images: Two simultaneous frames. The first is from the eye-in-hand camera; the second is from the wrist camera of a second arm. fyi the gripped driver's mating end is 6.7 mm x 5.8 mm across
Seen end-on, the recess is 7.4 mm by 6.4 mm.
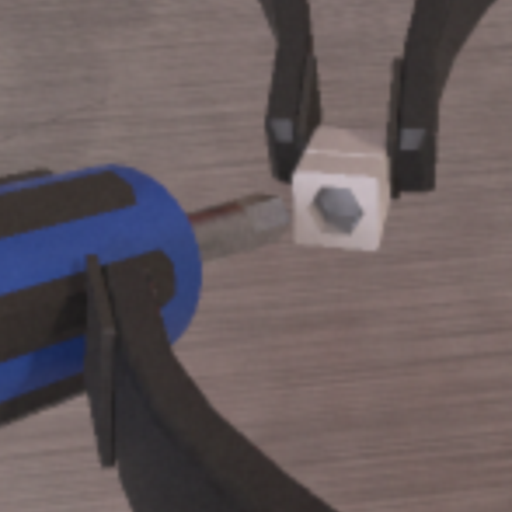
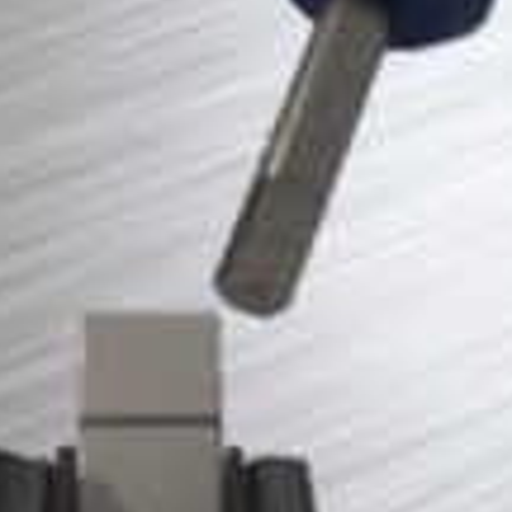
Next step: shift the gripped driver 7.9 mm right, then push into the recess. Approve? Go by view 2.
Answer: Not yet. That move goes the wrong way. Tilt the gripped driver's back end 21 deg left and 7 deg farther from the camera, pivoting on its leading end. Move the gripped driver 7.9 mm left. Then guide it straight in.
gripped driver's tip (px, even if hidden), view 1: (269, 216)
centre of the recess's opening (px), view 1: (335, 210)
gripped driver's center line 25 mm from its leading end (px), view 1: (164, 247)
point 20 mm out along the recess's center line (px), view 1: (317, 263)
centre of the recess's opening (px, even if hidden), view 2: (149, 345)
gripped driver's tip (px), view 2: (248, 300)
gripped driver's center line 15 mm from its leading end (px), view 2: (307, 148)
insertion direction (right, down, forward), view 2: [0.00, 0.75, -0.66]
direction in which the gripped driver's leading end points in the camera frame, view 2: [-0.35, 0.77, -0.53]
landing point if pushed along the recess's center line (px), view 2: (250, 346)
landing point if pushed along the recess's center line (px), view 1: (274, 206)
